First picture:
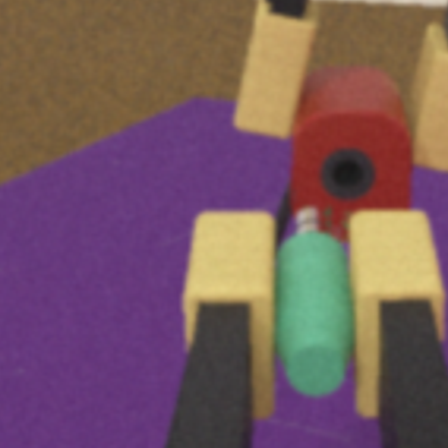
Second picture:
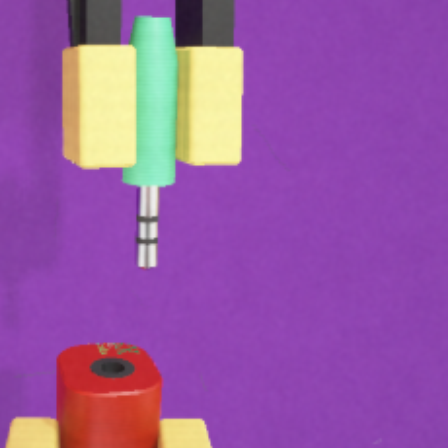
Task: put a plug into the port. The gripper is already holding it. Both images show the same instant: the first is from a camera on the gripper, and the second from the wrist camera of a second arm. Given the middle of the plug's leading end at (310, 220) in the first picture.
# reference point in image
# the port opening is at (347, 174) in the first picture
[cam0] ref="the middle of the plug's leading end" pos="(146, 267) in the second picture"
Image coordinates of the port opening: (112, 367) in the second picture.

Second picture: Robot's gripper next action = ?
Shift the plug 5 mm left and 2 mm towards the camera. Then guide it straight in.
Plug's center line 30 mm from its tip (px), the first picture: (314, 328)
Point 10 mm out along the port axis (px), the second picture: (114, 312)
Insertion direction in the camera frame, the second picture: [-0.04, 0.93, 0.37]
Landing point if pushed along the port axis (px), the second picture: (140, 364)
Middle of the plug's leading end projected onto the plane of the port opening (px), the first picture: (310, 176)
